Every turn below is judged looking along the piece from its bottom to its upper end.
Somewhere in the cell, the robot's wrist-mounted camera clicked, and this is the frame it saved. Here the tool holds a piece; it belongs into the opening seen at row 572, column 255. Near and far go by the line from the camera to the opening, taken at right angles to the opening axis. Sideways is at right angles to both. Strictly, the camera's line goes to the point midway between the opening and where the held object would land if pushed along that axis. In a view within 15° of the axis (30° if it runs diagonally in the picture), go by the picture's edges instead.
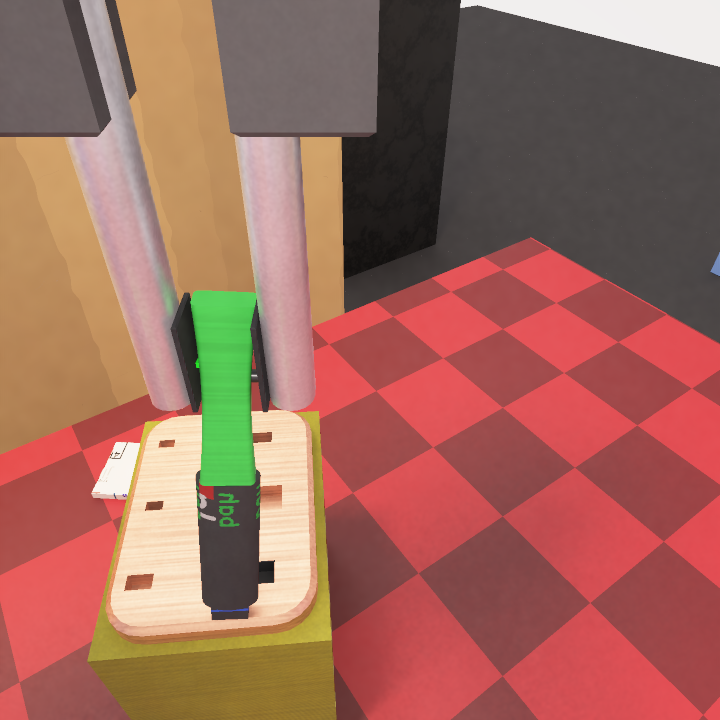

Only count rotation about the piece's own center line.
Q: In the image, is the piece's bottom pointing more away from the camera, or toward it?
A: Away
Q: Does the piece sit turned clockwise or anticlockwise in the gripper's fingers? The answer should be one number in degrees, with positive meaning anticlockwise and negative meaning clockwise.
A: -7
